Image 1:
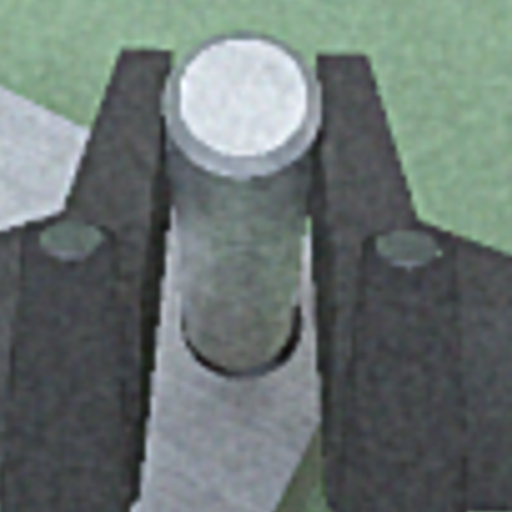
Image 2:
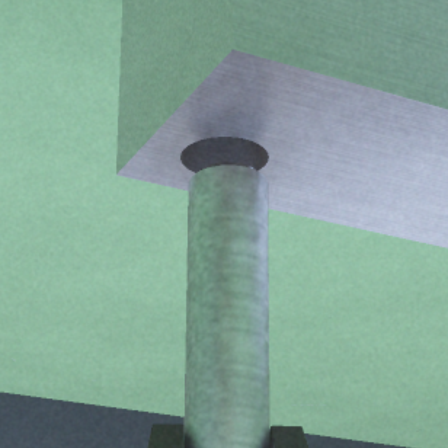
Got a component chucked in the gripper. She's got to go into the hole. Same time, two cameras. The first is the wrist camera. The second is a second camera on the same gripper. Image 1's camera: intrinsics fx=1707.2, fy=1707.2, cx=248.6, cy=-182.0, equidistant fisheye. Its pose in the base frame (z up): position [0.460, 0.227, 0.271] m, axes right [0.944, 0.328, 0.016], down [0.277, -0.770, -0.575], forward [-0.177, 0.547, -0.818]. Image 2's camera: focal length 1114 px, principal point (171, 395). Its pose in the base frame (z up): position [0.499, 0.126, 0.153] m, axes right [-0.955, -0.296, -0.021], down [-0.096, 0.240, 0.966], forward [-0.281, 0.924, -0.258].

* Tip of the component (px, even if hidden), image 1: (237, 318)
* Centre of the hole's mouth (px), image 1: (242, 322)
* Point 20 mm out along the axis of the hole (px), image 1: (244, 268)
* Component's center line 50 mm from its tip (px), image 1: (240, 184)
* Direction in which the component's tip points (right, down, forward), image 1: [-0.01, 0.53, 0.85]
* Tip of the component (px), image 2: (228, 177)
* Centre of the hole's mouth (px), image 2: (224, 158)
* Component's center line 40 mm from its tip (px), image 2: (227, 398)
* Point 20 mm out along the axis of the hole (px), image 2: (223, 265)
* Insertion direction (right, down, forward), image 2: [0.02, -0.97, 0.26]
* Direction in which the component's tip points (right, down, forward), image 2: [0.02, -0.95, 0.31]
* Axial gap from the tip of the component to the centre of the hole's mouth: 4.2 mm
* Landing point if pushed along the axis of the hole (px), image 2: (228, 155)
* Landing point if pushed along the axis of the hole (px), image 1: (237, 328)
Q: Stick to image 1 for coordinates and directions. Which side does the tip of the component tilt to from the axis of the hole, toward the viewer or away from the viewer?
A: Away
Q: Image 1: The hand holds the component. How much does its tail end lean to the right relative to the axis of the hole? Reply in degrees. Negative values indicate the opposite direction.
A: 0
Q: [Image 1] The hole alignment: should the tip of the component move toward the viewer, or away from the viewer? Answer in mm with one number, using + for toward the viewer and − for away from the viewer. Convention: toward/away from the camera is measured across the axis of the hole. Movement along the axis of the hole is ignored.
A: -0.9
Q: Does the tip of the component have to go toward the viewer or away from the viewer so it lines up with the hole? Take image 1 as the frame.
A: Away
